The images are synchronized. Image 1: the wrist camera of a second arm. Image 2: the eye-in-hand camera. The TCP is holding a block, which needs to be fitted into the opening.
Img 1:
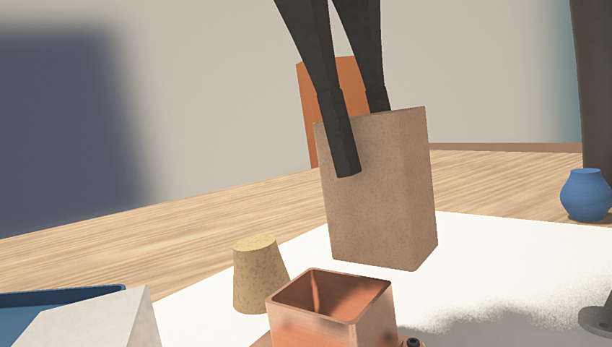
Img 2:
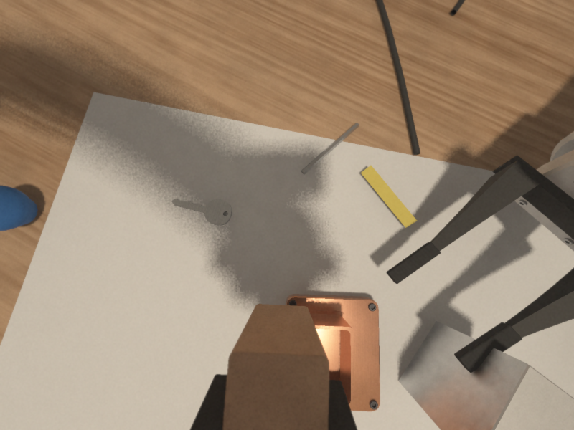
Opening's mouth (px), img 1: [327, 291]
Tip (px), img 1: [384, 251]
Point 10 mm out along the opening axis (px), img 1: [324, 269]
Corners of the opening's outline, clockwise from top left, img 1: [268, 299], [311, 268], [387, 282], [351, 322]
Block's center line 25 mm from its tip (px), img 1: [378, 200]
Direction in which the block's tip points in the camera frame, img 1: [0.15, 0.98, 0.16]
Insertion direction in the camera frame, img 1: [0.15, 0.98, 0.16]
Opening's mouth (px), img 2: [323, 366]
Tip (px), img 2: [279, 342]
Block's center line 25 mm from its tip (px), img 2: [278, 363]
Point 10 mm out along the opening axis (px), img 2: [326, 375]
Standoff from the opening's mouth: 9.4 mm
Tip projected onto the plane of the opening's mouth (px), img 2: [280, 336]
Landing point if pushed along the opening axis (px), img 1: [387, 270]
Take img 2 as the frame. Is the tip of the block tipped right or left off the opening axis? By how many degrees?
0°
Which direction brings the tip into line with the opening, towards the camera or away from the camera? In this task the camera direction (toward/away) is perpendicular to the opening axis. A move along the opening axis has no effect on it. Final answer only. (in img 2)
Away
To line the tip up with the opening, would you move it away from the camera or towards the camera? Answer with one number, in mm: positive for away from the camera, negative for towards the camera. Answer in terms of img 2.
21.2
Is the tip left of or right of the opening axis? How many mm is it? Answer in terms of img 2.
22.8 mm left
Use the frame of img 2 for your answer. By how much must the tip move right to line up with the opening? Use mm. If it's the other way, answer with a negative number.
22.8
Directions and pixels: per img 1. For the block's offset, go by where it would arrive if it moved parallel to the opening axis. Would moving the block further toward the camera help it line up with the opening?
Yes
